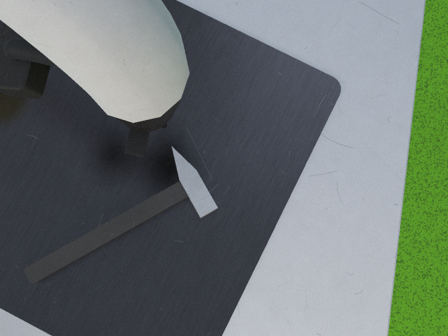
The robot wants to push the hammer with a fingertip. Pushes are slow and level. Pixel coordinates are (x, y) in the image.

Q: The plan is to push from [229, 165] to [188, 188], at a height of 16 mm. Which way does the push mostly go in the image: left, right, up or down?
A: left

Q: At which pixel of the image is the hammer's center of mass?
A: [182, 192]

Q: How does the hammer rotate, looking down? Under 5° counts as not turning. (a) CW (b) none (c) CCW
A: b
